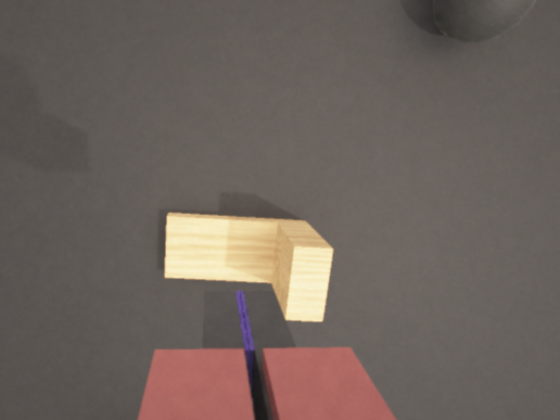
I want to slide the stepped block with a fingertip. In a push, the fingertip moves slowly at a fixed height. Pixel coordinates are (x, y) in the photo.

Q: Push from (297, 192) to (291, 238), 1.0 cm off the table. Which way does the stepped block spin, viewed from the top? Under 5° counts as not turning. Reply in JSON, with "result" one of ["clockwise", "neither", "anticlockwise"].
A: {"result": "clockwise"}
